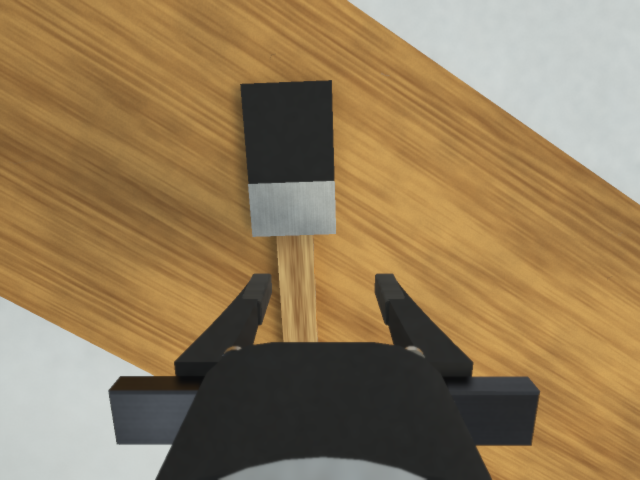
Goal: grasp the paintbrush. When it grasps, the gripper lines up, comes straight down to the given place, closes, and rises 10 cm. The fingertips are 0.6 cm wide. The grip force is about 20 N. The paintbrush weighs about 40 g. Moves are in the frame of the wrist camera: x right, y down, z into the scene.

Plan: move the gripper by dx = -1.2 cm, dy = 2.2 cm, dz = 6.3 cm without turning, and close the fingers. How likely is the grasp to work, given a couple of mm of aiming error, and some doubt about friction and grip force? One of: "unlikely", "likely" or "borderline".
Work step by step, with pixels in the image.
Open fingertips: (263, 312) and (336, 312)
Their height above the table: 0.7 cm
Way in: clear.
The fingers overlap it by 0.5 cm from their tips.
Width at the pads: 1.7 cm
Once gripped, the pads press on it head-on.
Weight: about 40 g
Center of mass: (295, 234), 4.3 cm horizontally from the middle of where it's gripped
The pads can hold that.
Answer: likely

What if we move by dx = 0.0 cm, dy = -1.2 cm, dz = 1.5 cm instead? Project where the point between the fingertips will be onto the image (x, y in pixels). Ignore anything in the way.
(322, 250)

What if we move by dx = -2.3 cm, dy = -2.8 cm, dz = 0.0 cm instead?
(261, 208)

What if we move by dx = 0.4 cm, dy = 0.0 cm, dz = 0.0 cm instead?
(334, 283)

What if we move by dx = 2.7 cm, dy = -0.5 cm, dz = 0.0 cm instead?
(394, 270)

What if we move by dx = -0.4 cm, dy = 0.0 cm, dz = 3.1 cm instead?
(314, 276)

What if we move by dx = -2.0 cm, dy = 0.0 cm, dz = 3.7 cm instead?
(280, 275)

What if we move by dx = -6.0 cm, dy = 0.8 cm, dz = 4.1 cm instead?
(197, 291)
